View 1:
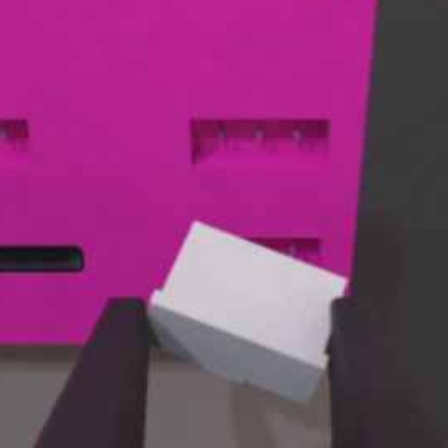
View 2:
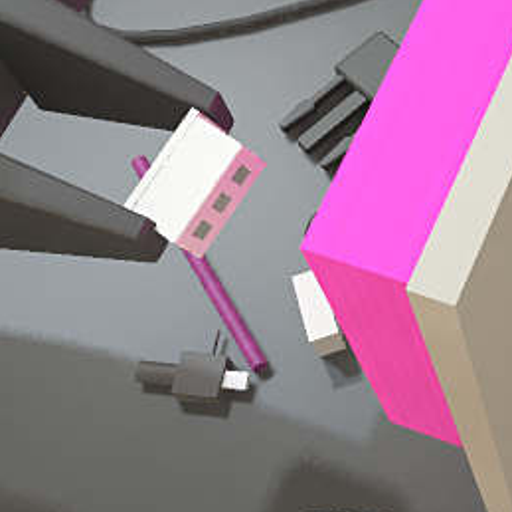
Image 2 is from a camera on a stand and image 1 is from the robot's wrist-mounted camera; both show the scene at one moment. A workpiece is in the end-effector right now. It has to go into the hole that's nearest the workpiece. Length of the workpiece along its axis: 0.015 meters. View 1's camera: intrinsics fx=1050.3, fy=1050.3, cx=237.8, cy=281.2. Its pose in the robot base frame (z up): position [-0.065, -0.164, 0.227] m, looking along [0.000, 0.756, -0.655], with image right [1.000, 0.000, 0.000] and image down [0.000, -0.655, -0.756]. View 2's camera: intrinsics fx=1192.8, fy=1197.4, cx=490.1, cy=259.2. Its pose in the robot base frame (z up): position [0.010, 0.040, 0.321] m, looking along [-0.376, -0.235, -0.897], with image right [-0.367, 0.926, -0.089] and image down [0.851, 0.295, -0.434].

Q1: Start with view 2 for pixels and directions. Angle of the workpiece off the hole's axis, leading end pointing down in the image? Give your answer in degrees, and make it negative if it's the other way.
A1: +13
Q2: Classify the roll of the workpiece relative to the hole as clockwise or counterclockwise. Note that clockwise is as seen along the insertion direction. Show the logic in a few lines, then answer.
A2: Across its leading end, its midline runs from (188, 251) to (255, 154)
Matched to the hole, that would run from (181, 245) to (261, 161)
So it's rolled about 13° clockwise
Answer: clockwise
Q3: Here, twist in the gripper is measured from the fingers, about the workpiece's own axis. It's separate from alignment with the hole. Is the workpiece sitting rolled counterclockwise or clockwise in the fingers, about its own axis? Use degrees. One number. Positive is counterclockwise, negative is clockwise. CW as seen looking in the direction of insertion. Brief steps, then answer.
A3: Across its leading end, its midline runs from (188, 251) to (255, 154)
Square in the fingers, that would run from (181, 246) to (260, 160)
So it's rolled about 12° clockwise
Answer: -12
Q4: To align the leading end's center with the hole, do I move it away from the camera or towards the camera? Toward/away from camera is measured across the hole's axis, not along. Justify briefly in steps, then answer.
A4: View 2: leading end at (221, 202), hole at (386, 260)
View 1: leading end at (264, 267), hole at (259, 143)
Let g be the gap along the axis, d the offset away from view 2's camera, and s the offset downward in view 2
s ≈ -0.6 mm
In view 2 it looks 31.1 mm out along the axis: 0.95 g - 0.31 d = 31.1
In view 1 it looks 16.2 mm out along the axis: 0.55 g + 0.77 d + 0.33 s = 16.2
Solving: g = 32.2 mm, d = -1.7 mm
Answer: away
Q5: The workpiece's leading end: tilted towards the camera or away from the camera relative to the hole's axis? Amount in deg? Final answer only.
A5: towards, 16 deg
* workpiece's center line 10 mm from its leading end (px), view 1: (241, 325)
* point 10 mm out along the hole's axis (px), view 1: (260, 181)
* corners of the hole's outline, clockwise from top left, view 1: (189, 119), (330, 119), (327, 168), (191, 168)
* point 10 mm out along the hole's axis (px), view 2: (334, 243)
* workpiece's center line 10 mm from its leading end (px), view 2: (187, 178)
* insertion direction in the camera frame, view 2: [0.93, 0.30, -0.23]
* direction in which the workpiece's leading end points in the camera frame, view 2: [0.74, 0.46, -0.48]
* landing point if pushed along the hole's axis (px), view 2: (384, 255)
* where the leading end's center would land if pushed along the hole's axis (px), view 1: (260, 133)
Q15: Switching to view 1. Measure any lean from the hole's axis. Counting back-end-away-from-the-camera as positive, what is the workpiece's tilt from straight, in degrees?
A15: 9 degrees
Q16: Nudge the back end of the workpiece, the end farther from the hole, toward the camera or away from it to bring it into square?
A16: Toward the camera
